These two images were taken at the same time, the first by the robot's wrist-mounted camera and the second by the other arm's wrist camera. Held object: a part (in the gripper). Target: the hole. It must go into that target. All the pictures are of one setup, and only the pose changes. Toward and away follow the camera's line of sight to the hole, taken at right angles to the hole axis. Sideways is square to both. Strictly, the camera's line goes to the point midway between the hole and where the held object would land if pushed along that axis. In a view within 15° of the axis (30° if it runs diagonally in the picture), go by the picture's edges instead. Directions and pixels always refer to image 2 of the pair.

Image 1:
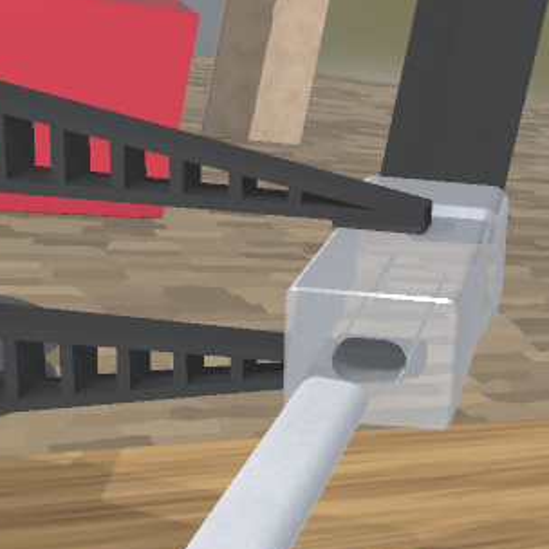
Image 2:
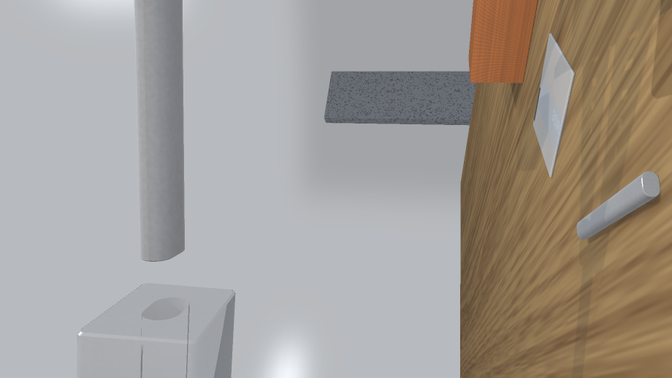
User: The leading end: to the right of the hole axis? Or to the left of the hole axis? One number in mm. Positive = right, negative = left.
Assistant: -0.8
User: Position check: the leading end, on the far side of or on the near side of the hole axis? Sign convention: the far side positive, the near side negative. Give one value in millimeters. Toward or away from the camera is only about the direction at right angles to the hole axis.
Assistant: -1.9
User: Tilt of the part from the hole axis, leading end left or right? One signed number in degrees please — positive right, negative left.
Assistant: +2

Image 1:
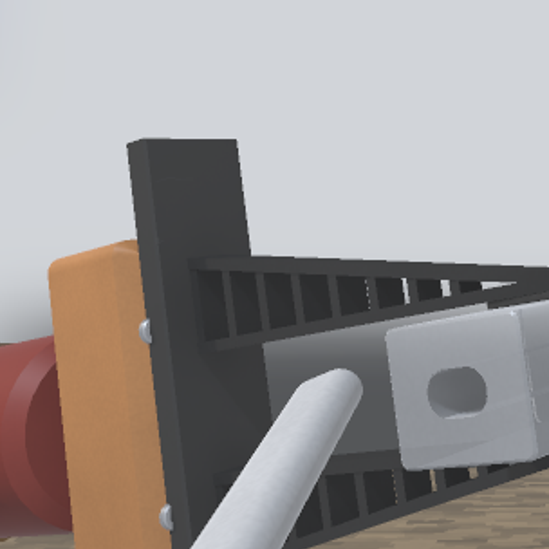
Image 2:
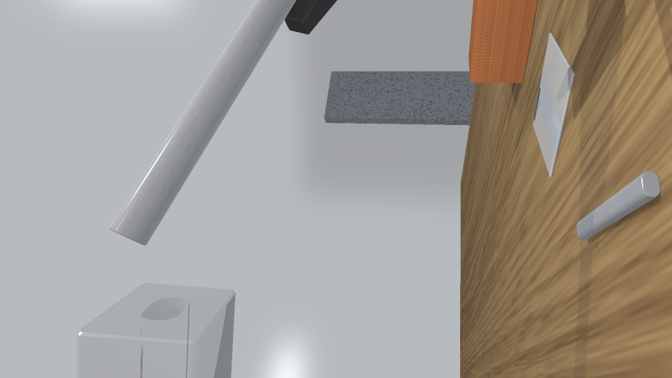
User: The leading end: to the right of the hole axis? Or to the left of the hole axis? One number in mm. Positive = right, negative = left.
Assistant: -6.3
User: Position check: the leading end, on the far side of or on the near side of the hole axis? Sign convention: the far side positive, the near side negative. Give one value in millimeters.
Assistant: -5.6
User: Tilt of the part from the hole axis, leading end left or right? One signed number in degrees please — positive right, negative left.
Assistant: -28
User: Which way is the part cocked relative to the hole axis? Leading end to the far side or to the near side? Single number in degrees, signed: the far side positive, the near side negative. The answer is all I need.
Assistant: -16

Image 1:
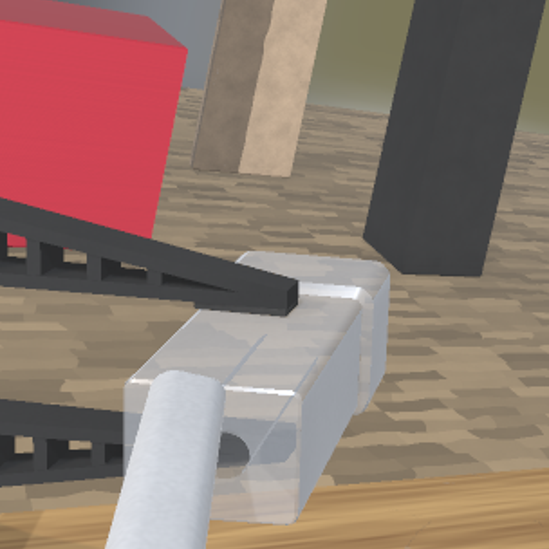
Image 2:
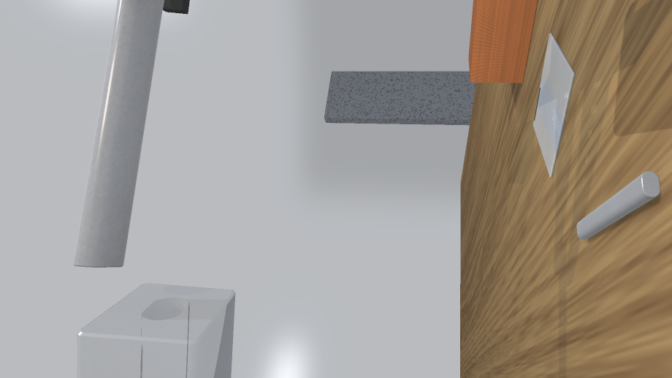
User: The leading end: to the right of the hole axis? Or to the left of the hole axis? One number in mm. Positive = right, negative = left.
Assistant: -11.0
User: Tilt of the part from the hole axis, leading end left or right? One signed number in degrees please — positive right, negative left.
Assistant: -7
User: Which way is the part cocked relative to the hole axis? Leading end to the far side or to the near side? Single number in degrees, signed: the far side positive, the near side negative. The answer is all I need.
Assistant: -15

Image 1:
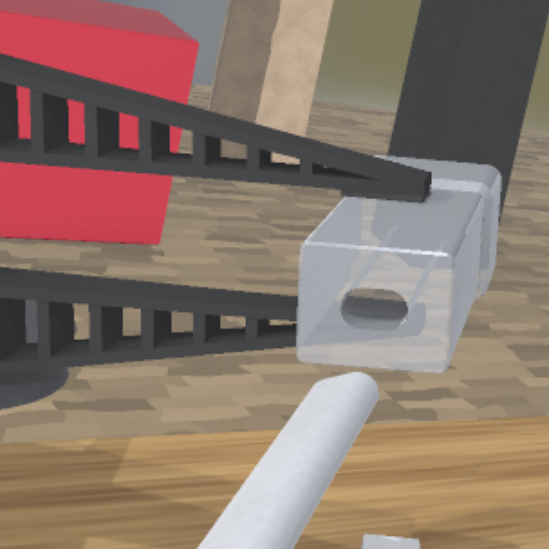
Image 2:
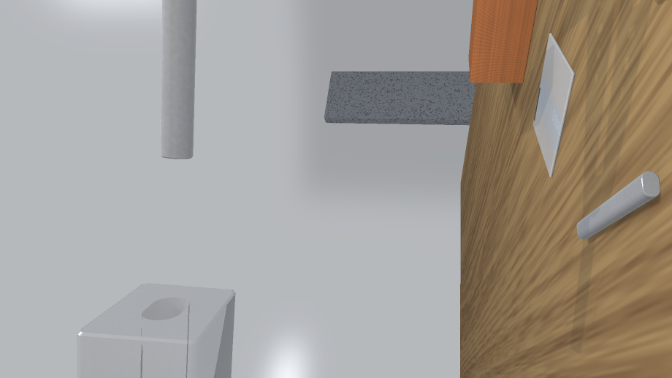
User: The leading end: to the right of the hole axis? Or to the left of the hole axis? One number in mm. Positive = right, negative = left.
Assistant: +1.0
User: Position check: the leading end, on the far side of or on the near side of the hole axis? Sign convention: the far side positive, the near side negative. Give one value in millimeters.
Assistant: +2.5
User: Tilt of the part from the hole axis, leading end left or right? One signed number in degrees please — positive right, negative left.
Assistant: +1
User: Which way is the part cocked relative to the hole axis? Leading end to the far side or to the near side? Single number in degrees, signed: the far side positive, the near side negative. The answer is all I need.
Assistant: +2

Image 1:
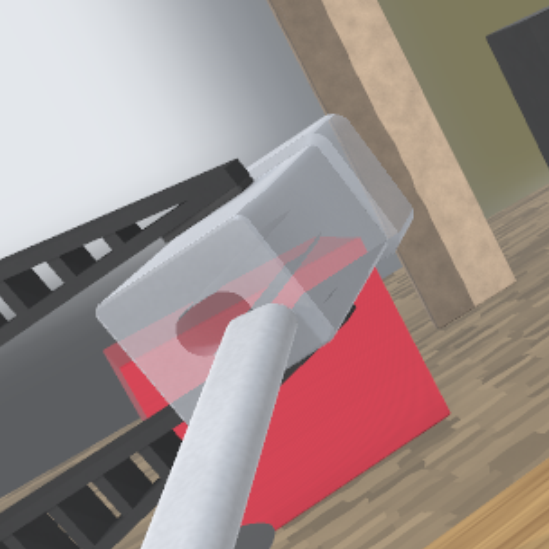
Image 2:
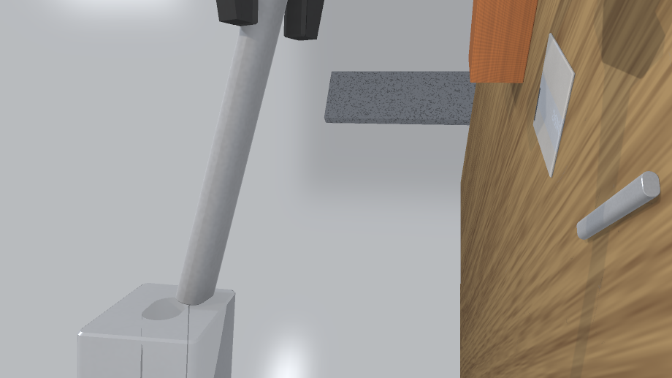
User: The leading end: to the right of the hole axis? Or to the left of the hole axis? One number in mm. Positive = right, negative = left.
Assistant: +4.9
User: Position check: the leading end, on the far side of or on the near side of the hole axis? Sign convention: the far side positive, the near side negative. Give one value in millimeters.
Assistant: +3.3
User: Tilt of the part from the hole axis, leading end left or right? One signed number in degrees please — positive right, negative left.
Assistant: -10

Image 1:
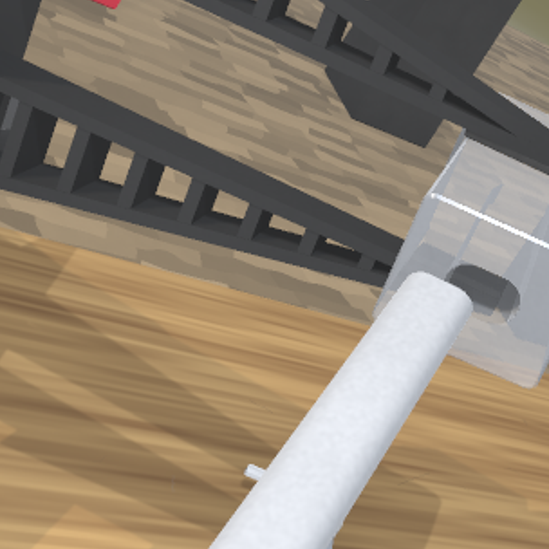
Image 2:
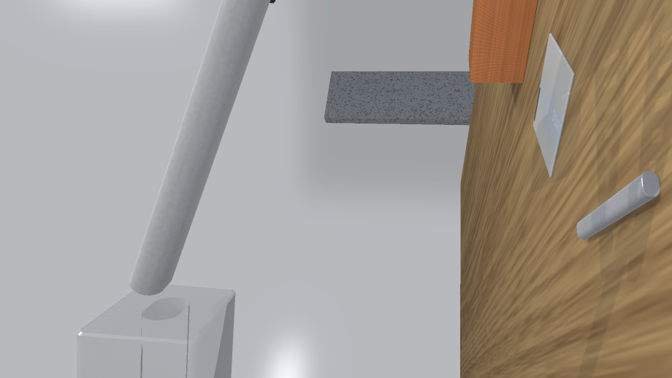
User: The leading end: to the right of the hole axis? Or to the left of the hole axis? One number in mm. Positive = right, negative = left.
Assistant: -2.6
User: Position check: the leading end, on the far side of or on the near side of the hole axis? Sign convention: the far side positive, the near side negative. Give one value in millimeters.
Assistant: -3.8
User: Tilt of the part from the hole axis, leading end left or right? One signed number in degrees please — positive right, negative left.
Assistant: -14
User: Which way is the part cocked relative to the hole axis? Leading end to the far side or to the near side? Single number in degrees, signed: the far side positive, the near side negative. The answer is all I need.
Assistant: +13
